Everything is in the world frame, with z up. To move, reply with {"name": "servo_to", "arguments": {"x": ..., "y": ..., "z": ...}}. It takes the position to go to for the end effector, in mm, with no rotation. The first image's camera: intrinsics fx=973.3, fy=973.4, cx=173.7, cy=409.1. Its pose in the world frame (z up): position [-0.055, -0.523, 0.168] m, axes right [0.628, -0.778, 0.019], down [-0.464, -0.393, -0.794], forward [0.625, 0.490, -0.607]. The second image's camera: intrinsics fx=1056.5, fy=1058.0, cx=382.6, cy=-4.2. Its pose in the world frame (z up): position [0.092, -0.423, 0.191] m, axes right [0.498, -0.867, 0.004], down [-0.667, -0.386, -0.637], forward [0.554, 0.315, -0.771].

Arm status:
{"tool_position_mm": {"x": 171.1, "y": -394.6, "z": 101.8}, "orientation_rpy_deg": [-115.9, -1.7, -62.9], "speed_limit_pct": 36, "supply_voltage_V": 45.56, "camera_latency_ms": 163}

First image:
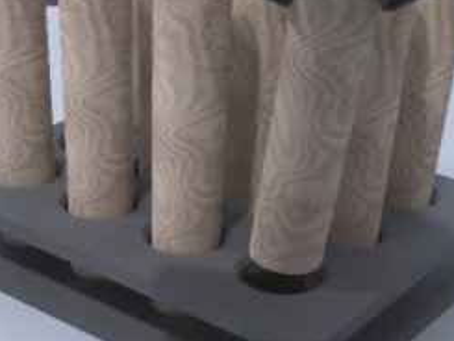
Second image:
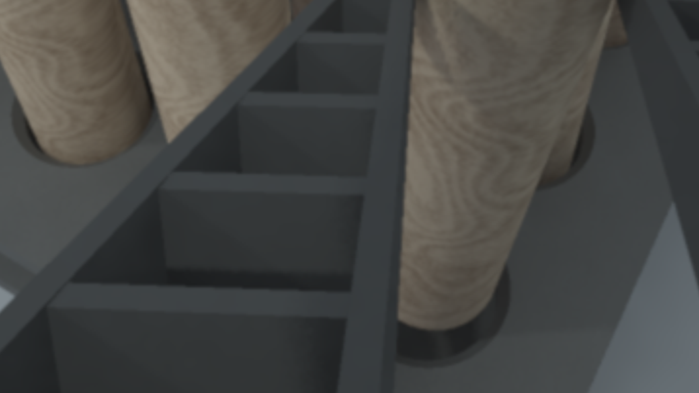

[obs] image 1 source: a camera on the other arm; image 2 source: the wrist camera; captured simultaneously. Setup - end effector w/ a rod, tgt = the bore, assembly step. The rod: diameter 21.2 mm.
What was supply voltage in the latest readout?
45.56 V
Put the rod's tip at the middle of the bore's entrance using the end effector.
{"name": "servo_to", "arguments": {"x": 169.8, "y": -394.6, "z": 97.4}}
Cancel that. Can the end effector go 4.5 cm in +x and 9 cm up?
{"name": "servo_to", "arguments": {"x": 216.1, "y": -394.6, "z": 191.8}}
